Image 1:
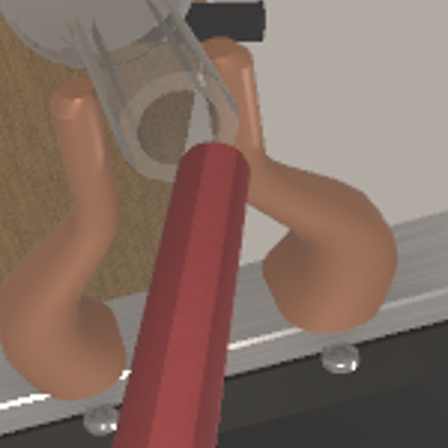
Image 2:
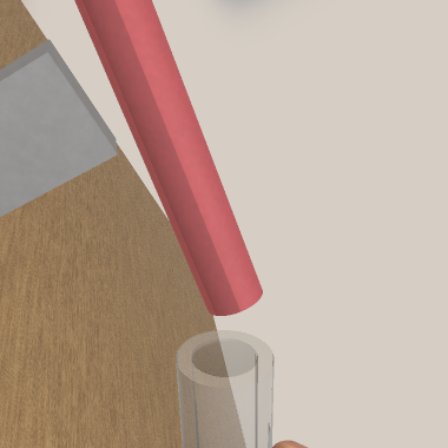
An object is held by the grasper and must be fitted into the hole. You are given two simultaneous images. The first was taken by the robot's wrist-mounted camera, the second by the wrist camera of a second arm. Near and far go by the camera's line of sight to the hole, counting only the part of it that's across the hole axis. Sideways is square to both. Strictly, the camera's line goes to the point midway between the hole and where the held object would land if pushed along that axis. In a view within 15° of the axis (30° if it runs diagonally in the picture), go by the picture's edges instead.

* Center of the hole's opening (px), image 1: (178, 128)
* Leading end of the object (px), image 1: (213, 173)
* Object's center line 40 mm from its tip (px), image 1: (169, 414)
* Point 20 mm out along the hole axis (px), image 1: (225, 219)
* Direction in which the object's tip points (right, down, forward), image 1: [0.28, -0.50, 0.82]
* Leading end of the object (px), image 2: (234, 299)
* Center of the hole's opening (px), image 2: (224, 356)
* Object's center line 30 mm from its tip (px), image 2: (141, 68)
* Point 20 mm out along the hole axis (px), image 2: (220, 220)
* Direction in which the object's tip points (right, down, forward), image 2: [0.39, 0.87, 0.31]
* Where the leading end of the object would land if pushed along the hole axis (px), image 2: (235, 360)
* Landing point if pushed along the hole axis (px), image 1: (192, 133)
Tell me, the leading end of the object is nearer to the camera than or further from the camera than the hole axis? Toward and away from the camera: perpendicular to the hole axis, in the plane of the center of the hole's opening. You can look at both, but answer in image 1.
Further
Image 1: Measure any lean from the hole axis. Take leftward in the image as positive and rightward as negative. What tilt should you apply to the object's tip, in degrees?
17°
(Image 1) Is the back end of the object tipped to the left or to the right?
left
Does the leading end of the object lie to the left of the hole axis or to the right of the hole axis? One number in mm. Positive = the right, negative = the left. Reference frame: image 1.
1.1
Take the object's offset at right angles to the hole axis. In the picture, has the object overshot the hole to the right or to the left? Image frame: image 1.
It has overshot to the right.
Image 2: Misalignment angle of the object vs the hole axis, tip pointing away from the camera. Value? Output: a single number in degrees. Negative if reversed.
-2
